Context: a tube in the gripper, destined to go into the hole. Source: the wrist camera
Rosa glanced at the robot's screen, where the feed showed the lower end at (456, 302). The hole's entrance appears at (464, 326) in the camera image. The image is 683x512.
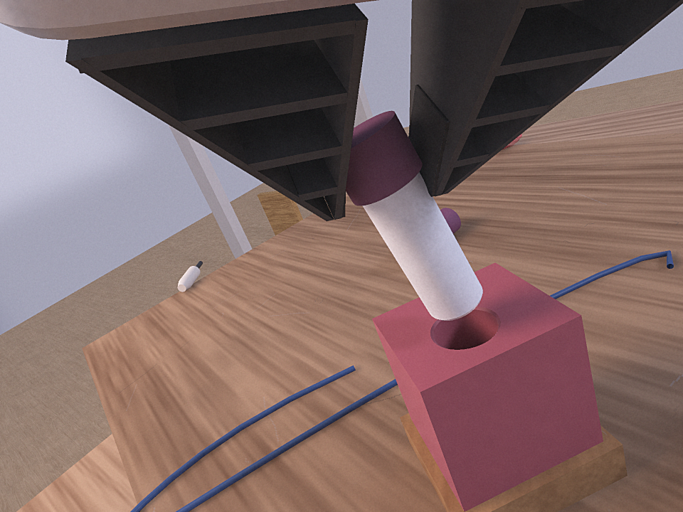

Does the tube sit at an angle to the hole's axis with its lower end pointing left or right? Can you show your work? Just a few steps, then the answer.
Lower end at (456, 302)
30 mm back along its center line: (400, 206)
If it were straight, that would be at (424, 193)
The difference has a component of 25.9 px left
At about 4.48 px/mm, that's 25.9 / 4.48 = 5.8 mm
Its back end leans asin(5.8 / 30) = 11° that way, so its lower end points right
Answer: Right
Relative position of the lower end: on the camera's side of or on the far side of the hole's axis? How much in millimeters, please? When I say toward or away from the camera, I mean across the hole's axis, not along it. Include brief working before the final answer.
Lower end at (456, 302), hole at (464, 326)
Gap along the axis ≈ 7.7 mm
Pushed straight in, it lands at (463, 326)
Its miss has a component of 0.4 px away from the camera
Scale that way ≈ 2.29 px/mm
Offset = 0.4 / 2.29 = 0.2 mm
Answer: 0.2 mm to the far side
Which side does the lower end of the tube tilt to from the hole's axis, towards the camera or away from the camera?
Away
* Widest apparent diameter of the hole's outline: 66 px
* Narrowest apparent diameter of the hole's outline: 38 px
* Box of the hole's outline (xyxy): [432, 308, 497, 348]
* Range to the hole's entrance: 12.3 cm
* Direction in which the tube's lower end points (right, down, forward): [0.52, 0.76, 0.39]
